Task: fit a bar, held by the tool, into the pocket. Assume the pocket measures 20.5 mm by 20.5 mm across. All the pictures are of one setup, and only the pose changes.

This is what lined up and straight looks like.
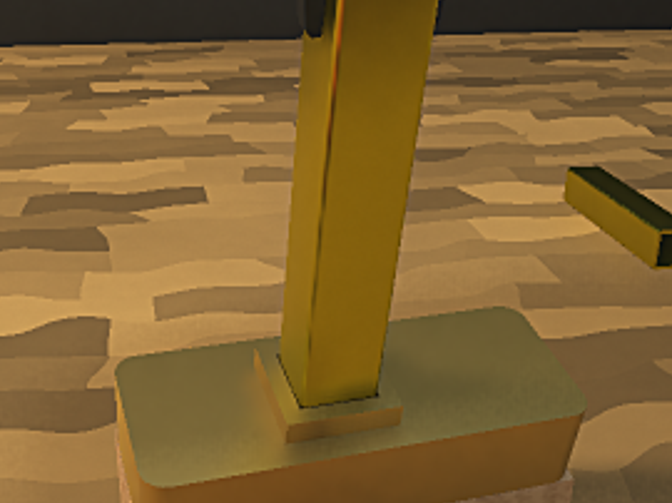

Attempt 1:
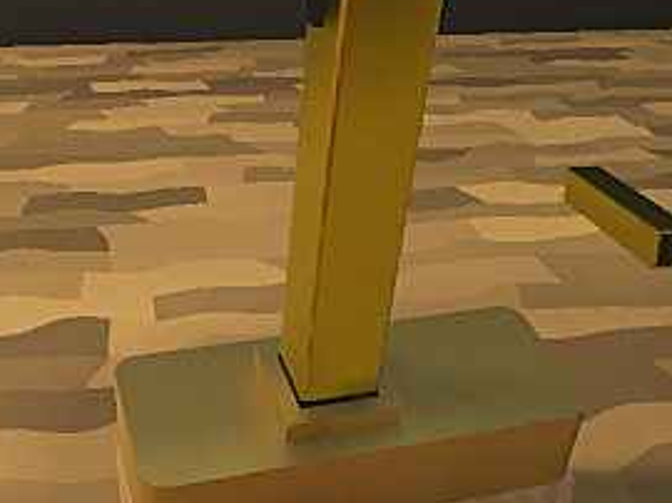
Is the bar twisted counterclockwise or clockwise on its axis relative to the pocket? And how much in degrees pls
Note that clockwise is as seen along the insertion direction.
0 deg
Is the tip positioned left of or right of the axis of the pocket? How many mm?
Right, 0.1 mm
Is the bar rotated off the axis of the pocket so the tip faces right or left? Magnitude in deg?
0 deg
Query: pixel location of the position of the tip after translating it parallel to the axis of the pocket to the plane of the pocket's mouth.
[327, 375]
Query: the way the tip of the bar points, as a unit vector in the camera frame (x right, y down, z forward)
[-0.09, 0.79, 0.61]

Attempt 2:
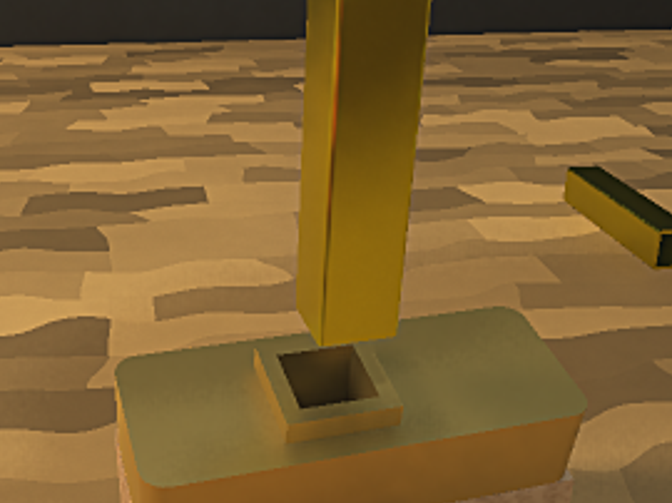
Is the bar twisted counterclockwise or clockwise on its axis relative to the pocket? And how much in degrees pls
0 deg
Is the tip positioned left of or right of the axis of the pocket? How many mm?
Right, 2.8 mm
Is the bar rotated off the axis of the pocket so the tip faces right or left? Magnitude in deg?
Right, 2 deg
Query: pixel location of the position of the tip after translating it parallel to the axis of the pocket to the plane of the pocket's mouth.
[339, 365]
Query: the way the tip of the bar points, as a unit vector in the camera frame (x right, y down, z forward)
[-0.05, 0.85, 0.52]

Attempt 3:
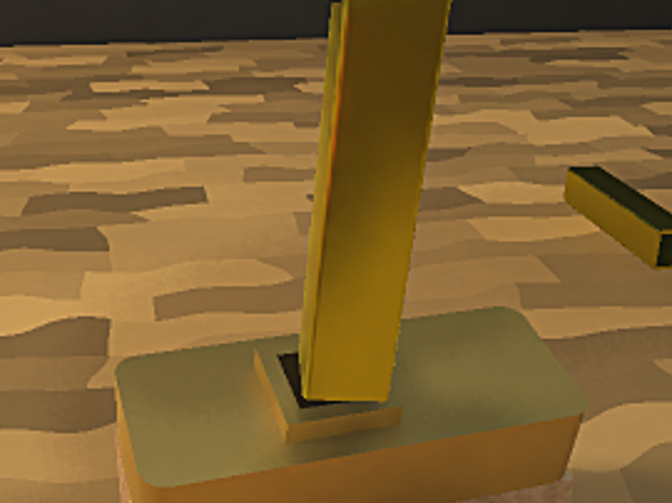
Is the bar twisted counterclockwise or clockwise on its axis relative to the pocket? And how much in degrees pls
Clockwise, 14 deg
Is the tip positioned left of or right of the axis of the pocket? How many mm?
Right, 3.6 mm
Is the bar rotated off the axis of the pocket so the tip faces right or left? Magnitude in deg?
0 deg
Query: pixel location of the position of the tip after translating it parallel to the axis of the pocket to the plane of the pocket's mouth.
[339, 397]
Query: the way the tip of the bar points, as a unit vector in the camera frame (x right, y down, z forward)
[-0.09, 0.85, 0.52]

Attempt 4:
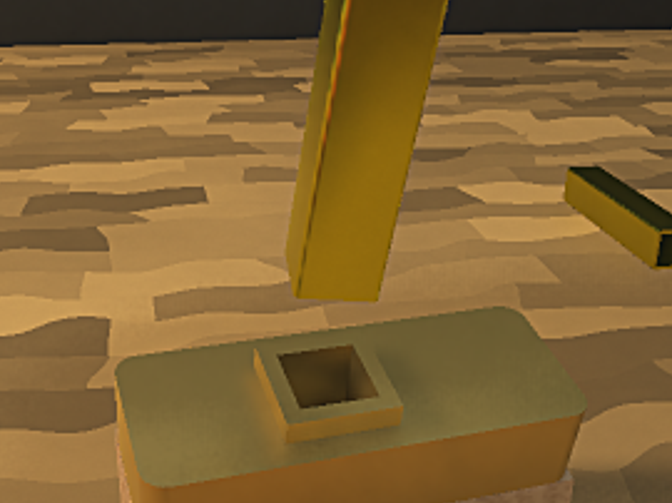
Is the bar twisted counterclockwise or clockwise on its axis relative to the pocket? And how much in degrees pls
Clockwise, 10 deg
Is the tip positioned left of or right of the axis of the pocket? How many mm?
Left, 1.9 mm
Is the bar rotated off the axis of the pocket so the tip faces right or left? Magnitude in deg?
Left, 4 deg
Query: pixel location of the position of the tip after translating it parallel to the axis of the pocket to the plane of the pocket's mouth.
[320, 364]
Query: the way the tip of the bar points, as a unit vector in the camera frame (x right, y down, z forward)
[-0.16, 0.80, 0.59]

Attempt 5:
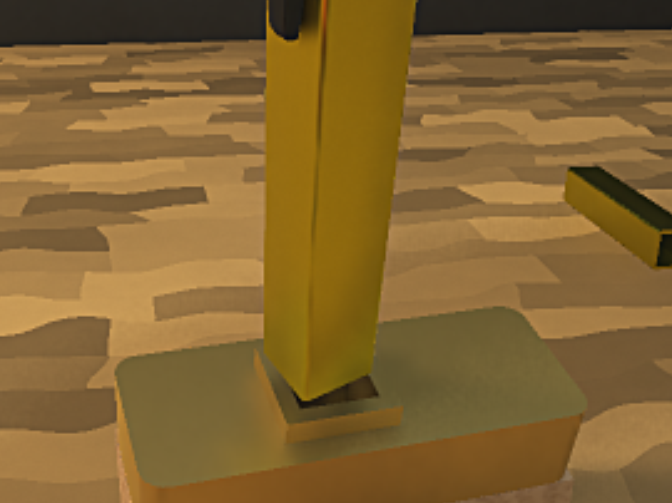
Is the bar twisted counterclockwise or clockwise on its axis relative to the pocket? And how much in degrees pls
Counterclockwise, 15 deg
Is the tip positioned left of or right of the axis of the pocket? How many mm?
Left, 2.9 mm
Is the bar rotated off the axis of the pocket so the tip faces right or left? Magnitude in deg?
Right, 2 deg
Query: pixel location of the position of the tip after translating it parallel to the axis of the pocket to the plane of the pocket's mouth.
[315, 379]
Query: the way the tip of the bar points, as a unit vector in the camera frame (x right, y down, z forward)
[-0.05, 0.72, 0.70]
